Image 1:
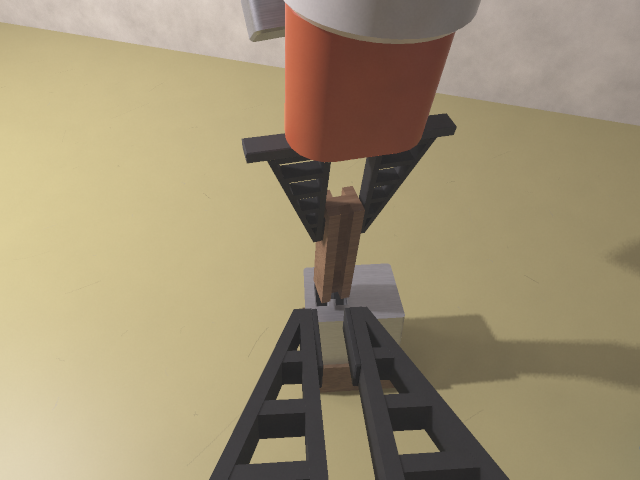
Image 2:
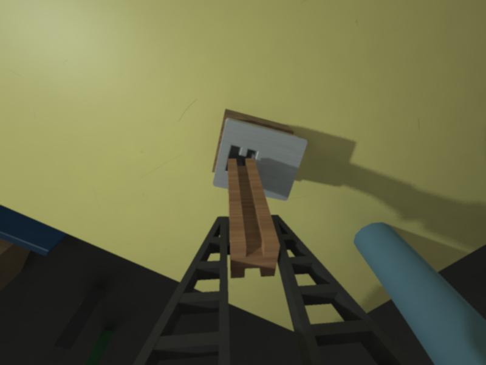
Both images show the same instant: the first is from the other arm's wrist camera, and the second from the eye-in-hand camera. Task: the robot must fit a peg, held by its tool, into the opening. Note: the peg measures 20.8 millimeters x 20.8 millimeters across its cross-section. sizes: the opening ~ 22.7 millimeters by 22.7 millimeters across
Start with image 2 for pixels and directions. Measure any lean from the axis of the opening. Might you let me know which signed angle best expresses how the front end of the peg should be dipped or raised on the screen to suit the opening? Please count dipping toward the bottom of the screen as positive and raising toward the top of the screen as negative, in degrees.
+12°

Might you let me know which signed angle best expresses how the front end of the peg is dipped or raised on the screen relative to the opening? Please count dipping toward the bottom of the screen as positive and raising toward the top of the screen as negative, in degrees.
-12°

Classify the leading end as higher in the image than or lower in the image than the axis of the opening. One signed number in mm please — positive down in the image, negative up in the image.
4.9

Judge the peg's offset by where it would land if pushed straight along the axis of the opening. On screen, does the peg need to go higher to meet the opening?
Yes

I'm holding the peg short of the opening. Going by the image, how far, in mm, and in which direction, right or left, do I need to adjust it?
1.3 mm, right

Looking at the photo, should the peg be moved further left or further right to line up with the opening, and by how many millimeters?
Further right, 1.3 mm

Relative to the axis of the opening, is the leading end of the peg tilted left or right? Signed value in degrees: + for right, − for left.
0

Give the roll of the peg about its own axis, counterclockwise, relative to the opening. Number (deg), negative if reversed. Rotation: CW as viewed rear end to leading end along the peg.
13

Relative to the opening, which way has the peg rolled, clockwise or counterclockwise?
counterclockwise

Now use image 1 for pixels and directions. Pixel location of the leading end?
(331, 288)

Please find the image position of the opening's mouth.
(330, 293)

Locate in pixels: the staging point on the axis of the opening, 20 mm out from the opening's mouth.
(330, 274)

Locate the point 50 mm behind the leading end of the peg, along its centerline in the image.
(336, 244)

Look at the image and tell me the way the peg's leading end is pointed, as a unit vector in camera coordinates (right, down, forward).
[-0.05, 0.65, 0.75]

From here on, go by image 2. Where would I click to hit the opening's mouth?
(241, 161)

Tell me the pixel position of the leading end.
(240, 170)

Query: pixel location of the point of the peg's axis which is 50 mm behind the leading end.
(246, 208)

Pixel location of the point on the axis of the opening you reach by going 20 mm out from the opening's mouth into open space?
(243, 167)

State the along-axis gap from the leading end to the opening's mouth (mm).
10.3 mm

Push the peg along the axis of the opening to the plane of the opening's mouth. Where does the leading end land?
(239, 167)

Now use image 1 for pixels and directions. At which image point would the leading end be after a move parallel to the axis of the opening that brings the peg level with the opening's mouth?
(331, 298)
